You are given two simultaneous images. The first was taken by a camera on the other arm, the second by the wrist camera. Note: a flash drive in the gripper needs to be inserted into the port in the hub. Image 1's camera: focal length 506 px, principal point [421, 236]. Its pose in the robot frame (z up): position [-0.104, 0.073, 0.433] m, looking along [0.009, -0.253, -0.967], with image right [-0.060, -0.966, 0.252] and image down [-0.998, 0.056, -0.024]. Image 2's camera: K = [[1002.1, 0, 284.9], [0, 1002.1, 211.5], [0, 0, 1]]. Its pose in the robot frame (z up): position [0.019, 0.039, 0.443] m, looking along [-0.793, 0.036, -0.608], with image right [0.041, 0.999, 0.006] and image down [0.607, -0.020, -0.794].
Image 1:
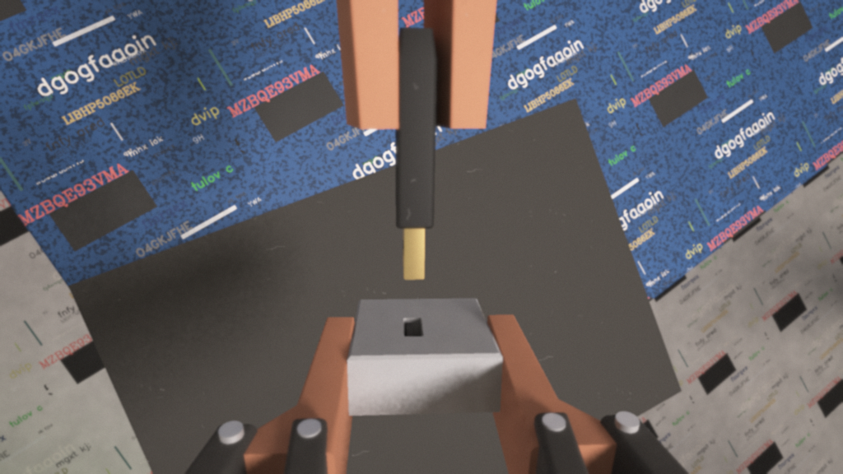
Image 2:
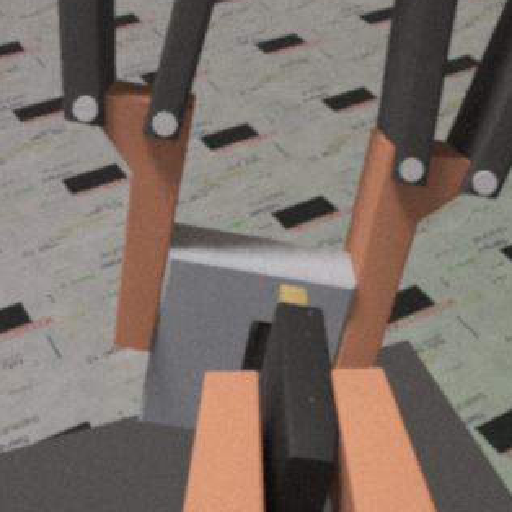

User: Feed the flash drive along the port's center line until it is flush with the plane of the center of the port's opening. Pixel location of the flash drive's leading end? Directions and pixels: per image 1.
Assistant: [413, 361]
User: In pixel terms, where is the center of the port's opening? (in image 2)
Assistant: [258, 348]
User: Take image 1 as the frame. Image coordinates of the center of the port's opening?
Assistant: [413, 326]
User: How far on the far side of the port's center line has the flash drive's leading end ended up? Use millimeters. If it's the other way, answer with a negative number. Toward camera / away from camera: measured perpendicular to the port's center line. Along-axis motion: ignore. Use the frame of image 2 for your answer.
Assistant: -19.7
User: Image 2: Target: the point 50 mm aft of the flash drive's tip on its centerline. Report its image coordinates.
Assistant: [300, 497]
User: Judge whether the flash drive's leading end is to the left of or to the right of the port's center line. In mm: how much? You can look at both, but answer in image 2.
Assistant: Right, 5.8 mm
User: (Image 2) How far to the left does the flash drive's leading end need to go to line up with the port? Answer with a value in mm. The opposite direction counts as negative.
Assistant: +5.8
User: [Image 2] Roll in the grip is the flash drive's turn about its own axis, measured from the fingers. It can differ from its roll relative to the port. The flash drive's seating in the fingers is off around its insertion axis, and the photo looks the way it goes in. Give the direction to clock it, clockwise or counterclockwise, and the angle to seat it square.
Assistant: counterclockwise, 12°
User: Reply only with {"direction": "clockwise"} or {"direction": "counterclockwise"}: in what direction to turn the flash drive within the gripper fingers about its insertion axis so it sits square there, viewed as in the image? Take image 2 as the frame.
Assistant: {"direction": "counterclockwise"}
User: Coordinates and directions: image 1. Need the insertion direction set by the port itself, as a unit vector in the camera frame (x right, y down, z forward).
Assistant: [-0.01, 0.97, 0.24]
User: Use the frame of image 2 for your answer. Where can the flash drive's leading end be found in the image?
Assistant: [287, 315]
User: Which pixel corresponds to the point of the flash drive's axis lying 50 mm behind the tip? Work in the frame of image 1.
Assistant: [415, 40]
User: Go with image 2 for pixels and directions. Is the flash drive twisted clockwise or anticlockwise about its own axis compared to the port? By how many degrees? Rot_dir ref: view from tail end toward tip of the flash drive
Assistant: 0°
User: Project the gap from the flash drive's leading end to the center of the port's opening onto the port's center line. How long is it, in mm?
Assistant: 22.6 mm
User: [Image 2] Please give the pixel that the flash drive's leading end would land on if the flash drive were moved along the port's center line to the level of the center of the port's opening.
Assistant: [282, 260]
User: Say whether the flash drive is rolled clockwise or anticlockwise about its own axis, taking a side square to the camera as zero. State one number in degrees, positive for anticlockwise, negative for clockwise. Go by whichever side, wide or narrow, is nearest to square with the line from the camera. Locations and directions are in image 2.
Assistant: -16
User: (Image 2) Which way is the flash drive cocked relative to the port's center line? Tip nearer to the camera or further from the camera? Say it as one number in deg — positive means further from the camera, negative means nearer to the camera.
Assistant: 0
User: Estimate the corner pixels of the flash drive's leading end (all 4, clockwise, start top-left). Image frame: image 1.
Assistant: [402, 264], [421, 264], [424, 279], [403, 280]
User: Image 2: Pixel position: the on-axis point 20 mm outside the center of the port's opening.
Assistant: [260, 402]
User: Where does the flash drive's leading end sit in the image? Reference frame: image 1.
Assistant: [413, 271]
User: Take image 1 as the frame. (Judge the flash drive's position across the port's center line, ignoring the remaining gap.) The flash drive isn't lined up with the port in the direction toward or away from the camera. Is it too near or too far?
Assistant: Too near
